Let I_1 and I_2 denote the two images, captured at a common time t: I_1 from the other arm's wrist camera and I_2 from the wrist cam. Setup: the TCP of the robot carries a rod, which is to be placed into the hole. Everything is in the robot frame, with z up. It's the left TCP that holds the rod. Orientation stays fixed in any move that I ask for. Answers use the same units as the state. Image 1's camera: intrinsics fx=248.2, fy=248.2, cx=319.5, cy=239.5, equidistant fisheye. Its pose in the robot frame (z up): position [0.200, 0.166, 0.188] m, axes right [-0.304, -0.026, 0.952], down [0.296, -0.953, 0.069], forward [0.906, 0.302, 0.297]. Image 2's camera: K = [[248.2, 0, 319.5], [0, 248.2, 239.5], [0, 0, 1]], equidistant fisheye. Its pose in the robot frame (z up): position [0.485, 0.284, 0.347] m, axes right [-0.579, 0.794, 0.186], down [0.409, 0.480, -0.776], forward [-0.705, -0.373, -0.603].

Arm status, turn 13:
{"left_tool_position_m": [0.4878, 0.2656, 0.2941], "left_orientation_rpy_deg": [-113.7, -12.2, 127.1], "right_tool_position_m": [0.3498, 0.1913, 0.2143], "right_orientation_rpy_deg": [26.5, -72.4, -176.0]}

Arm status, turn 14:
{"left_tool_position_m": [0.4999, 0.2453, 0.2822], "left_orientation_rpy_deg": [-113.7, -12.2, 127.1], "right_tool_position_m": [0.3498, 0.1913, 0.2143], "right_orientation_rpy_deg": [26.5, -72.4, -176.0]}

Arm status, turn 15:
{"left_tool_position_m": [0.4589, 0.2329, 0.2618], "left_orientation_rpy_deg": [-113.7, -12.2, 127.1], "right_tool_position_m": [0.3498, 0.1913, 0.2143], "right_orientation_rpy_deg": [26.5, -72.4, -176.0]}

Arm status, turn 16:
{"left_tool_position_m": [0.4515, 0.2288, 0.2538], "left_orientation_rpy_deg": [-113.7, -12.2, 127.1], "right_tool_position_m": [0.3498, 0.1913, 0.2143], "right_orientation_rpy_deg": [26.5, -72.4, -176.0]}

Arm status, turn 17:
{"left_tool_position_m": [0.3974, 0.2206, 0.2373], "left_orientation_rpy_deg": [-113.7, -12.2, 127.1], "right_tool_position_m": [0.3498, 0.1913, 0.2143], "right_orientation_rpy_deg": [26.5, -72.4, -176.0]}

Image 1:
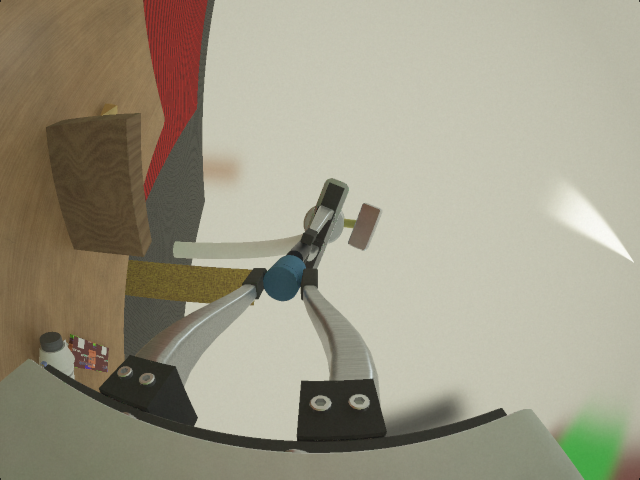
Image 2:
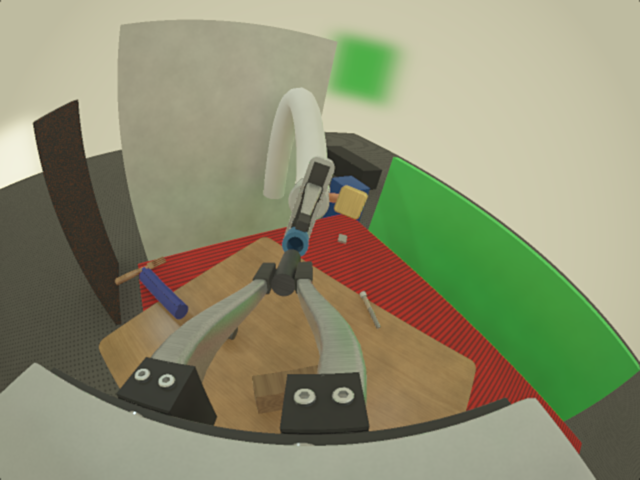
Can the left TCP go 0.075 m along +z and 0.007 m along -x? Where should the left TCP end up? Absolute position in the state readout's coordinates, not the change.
[0.3904, 0.2206, 0.3123]
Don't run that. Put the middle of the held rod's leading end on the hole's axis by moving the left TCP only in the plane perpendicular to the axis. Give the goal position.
[0.3961, 0.2199, 0.2405]
